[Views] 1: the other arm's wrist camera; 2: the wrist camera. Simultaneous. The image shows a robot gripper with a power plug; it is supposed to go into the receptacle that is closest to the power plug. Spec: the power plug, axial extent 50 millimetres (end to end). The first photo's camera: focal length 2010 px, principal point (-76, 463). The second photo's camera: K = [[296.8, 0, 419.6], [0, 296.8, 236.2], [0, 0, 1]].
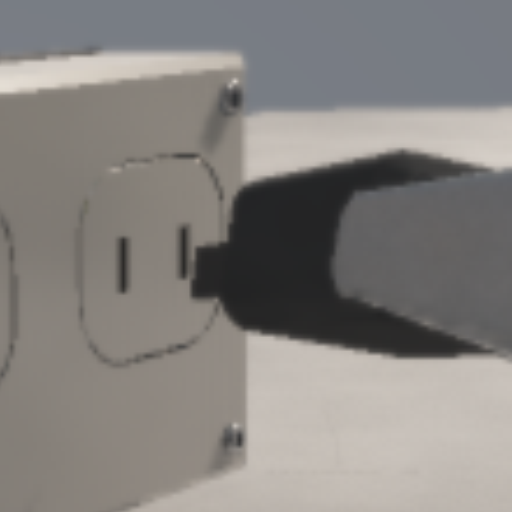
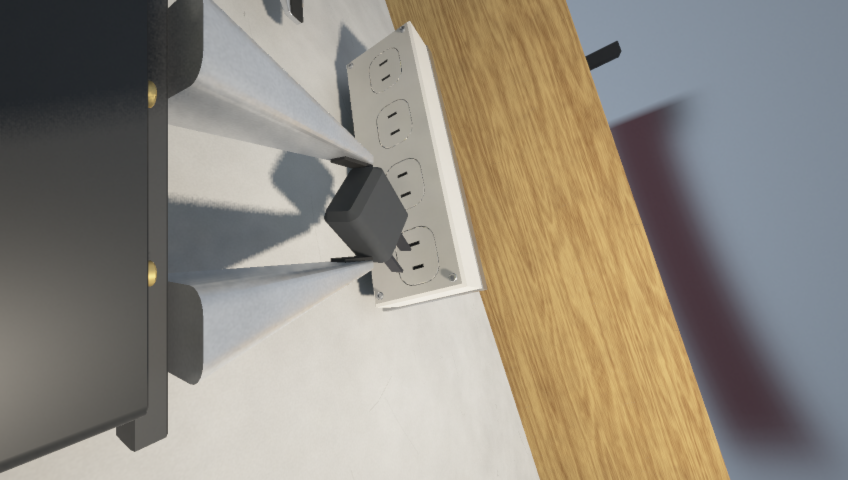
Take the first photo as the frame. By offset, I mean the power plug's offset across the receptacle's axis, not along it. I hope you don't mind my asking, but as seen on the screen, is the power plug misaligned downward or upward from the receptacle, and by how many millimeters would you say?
Downward, 2.1 mm
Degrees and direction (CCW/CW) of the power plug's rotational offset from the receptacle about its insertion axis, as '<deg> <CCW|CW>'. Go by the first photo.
17 CW
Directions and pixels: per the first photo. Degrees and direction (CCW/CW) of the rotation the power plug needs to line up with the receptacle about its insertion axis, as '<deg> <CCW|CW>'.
17 CCW
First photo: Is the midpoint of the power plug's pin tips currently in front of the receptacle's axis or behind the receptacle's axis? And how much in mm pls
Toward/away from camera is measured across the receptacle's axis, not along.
3.8 mm behind
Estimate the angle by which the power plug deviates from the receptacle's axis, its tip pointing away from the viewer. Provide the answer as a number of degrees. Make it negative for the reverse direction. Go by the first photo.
26
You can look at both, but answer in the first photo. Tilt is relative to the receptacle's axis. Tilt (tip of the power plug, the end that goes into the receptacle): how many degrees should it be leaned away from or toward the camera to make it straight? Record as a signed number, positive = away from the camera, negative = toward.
-26°
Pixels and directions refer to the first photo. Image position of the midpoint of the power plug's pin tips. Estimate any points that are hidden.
(241, 282)
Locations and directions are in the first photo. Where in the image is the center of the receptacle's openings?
(154, 258)
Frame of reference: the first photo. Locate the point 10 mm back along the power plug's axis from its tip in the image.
(285, 277)
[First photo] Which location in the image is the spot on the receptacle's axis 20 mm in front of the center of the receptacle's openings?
(293, 268)
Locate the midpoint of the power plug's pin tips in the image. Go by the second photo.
(402, 260)
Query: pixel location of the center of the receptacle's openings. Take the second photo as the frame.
(416, 255)
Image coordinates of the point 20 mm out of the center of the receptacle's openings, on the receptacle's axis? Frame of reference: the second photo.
(395, 249)
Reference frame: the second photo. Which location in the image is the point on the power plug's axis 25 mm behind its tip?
(379, 229)
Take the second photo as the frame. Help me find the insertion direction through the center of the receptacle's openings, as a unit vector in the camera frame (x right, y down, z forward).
[0.49, 0.18, 0.85]
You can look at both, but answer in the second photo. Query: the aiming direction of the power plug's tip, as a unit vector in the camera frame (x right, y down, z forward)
[0.35, 0.61, 0.71]
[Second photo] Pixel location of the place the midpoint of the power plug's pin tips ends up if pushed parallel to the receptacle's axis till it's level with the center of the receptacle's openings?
(412, 262)
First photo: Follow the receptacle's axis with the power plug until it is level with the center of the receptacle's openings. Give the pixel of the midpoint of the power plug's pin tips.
(171, 276)
